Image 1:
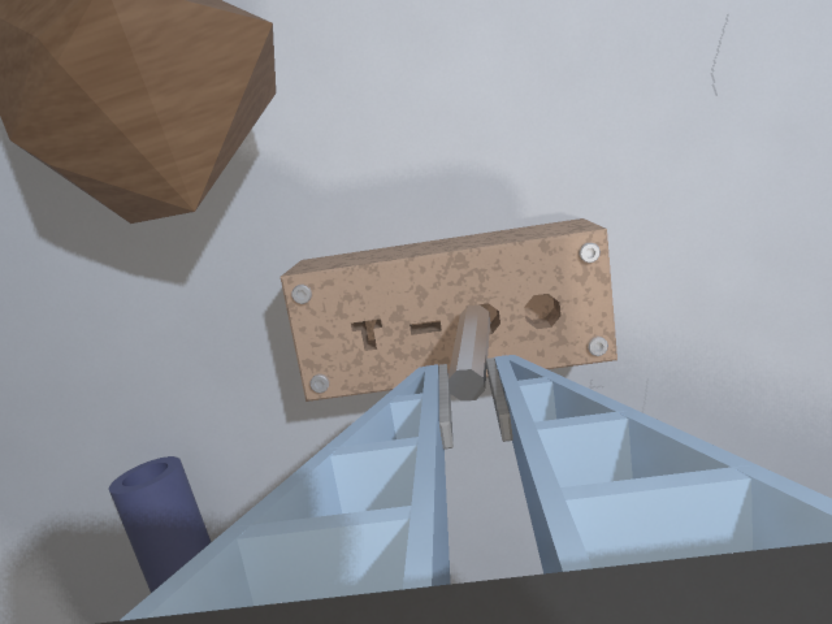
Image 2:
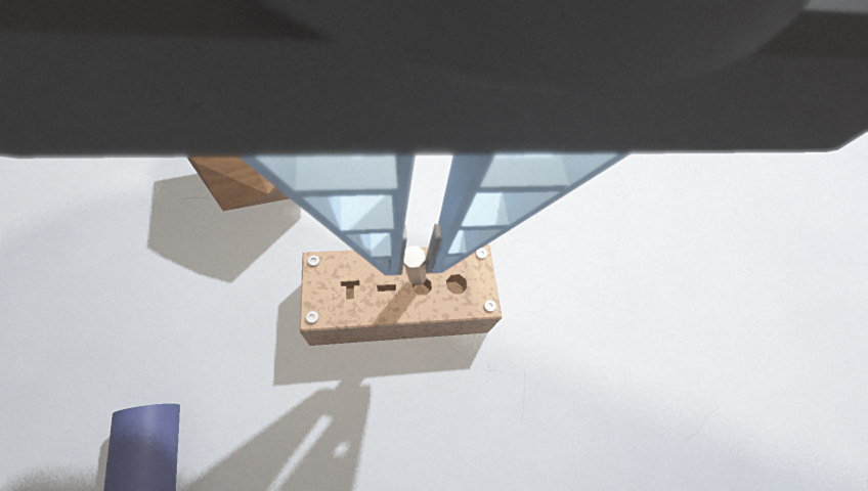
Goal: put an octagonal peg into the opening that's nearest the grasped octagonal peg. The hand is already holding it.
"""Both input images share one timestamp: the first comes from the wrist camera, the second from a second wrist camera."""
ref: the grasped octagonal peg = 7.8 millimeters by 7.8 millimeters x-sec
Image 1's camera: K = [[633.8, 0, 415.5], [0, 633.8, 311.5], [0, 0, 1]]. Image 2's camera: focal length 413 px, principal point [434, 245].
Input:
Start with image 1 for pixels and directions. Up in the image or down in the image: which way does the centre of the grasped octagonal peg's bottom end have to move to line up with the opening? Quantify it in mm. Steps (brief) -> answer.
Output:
Leading end at [475, 318], opening at [483, 319]
Gap along the axis ≈ 6.2 mm
Pushed straight in, it lands at [473, 312]
Its miss has a component of 6.6 px up in the image
Scale that way ≈ 3.47 px/mm
Offset = 6.6 / 3.47 = 1.9 mm
Final answer: 1.9 mm down

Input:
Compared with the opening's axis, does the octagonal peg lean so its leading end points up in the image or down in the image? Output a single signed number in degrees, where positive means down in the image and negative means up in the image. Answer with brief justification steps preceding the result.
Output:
Leading end at [475, 318]
30 mm back along its center line: [467, 372]
If it were straight, that would be at [483, 352]
The difference has a component of 21.2 px down in the image
At about 4.23 px/mm, that's 21.2 / 4.23 = 5.0 mm
Its back end leans asin(5.0 / 30) = 10° that way, so its leading end points up in the image
Final answer: -10

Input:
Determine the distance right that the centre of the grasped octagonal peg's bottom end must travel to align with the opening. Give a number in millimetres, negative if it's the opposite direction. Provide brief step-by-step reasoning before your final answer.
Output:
Leading end at [475, 318], opening at [483, 319]
Gap along the axis ≈ 6.2 mm
Pushed straight in, it lands at [473, 312]
Its miss has a component of 10.0 px left
Scale that way ≈ 3.59 px/mm
Offset = 10.0 / 3.59 = 2.8 mm
Final answer: 2.8

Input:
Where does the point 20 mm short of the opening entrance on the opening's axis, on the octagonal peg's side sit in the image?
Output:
[489, 340]

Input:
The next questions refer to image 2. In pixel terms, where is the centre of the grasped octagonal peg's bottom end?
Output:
[417, 276]

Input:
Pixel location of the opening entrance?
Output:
[422, 285]

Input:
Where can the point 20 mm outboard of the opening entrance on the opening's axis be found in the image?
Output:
[426, 269]

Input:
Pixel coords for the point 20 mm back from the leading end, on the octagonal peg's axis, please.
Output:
[415, 266]

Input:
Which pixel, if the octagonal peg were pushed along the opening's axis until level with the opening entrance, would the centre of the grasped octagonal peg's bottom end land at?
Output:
[416, 281]

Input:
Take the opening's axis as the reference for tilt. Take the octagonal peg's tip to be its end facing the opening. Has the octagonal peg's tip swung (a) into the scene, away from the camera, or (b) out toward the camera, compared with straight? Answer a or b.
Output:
a

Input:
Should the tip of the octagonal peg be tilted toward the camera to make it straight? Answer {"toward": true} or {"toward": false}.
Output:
{"toward": true}
